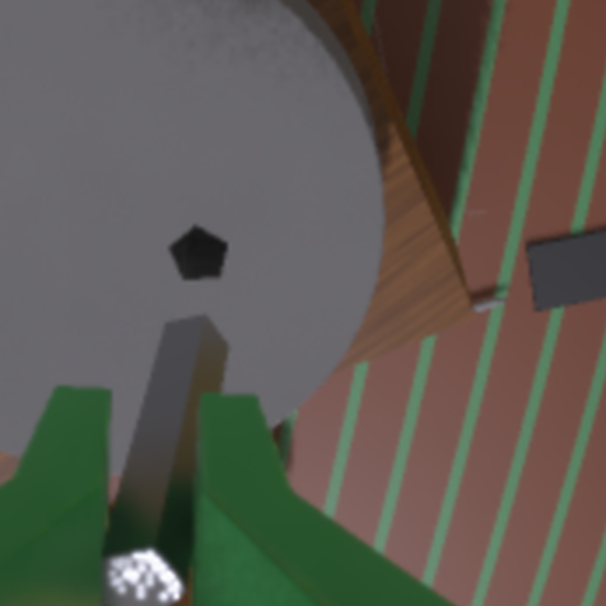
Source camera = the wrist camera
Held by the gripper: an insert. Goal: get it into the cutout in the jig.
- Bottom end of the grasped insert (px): (193, 343)
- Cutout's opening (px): (199, 254)
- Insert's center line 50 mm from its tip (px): (137, 582)
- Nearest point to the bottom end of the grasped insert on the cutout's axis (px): (169, 351)
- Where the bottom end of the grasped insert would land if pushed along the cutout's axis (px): (219, 247)

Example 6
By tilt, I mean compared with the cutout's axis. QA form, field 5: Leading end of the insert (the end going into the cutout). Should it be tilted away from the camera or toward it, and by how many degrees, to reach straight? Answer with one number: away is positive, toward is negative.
5°

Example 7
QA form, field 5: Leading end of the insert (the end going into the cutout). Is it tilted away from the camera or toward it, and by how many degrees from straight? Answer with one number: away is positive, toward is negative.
-5°

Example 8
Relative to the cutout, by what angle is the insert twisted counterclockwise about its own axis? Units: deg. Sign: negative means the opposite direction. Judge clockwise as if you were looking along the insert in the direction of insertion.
-27

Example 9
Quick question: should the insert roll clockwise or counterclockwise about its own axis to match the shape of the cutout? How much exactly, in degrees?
Counterclockwise, 27 deg

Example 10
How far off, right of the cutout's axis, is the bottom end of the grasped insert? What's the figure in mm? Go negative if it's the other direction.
+2.7
